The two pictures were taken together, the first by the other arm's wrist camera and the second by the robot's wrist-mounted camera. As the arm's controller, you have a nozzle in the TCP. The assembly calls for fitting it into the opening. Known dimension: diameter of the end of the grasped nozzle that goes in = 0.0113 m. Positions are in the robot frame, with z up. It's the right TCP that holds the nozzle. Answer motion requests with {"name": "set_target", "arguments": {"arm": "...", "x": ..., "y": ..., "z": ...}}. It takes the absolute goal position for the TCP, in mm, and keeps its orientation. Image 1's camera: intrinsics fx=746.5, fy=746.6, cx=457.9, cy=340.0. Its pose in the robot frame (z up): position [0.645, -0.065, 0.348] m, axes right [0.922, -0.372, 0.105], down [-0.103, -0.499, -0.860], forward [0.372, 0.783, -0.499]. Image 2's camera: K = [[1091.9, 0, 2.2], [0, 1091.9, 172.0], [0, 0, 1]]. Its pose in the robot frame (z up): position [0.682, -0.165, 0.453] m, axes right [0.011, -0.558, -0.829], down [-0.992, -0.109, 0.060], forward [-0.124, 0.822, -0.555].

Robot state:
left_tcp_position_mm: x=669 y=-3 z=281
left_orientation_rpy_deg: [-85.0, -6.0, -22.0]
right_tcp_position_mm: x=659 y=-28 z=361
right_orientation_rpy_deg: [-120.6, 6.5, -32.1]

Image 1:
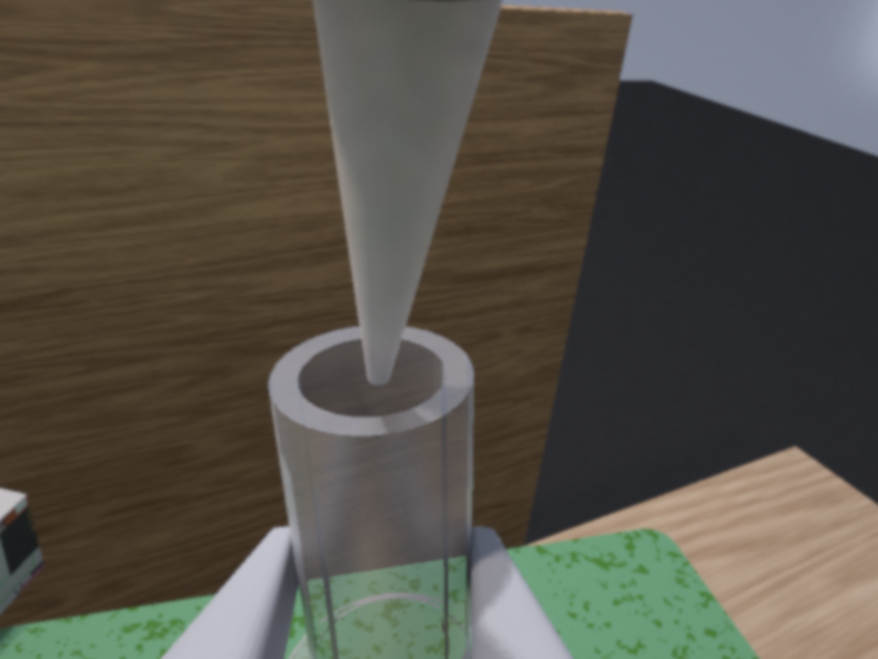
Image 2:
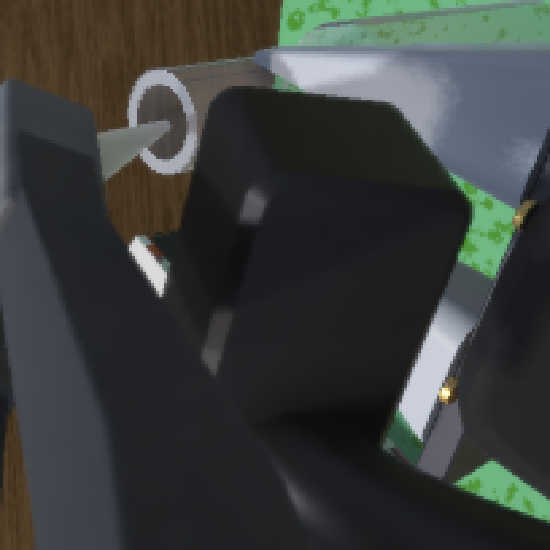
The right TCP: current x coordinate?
659

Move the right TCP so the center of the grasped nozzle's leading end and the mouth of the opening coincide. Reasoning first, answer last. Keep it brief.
Now at x=659 y=-28 z=361
Move by x=0 y=3 z=-2
x: 659 + 0 = 659
y: -28 + 3 = -25
z: 361 - 2 = 359
=> {"name": "set_target", "arguments": {"arm": "right", "x": 659, "y": -25, "z": 359}}
